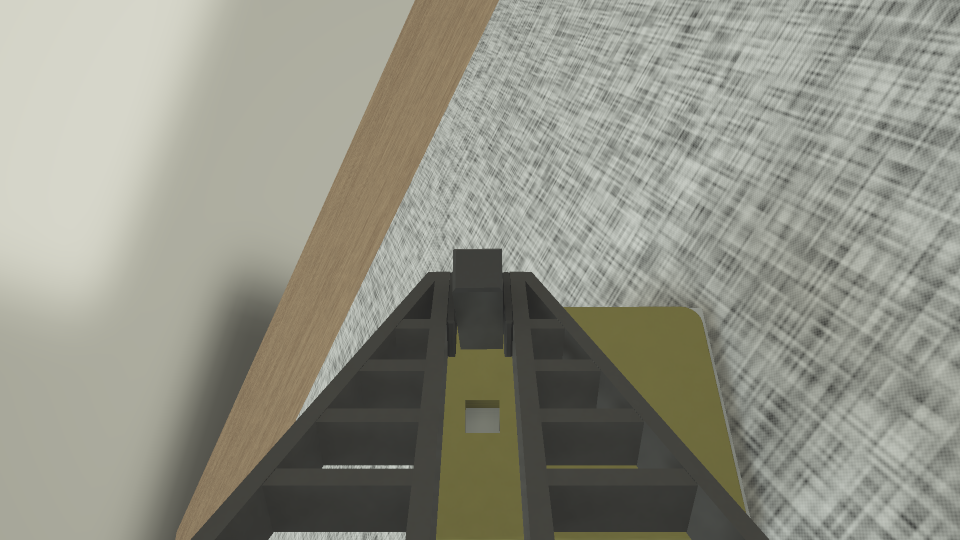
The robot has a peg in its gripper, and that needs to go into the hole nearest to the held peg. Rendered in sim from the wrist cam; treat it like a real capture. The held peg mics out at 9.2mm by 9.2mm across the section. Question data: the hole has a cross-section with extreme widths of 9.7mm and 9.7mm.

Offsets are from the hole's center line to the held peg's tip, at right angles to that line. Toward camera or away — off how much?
1 mm away from the camera.
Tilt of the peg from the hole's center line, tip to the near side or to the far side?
far side
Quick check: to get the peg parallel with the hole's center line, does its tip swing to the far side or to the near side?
near side
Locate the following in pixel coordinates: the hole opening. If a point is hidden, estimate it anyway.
(482,416)
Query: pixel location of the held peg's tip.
(481,331)
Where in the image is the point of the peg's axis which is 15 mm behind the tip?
(479,300)
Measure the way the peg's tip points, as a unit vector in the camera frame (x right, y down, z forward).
[0.03, 0.49, 0.87]
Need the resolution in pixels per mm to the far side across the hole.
3.4
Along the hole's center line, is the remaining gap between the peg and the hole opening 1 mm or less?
no
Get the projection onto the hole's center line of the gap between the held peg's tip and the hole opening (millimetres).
45 mm
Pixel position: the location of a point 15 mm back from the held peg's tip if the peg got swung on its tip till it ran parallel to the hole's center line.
(481,293)
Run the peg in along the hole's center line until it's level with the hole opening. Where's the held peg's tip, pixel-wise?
(483,413)
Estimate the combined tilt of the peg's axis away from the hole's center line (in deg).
7°
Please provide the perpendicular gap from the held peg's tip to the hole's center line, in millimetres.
1 mm
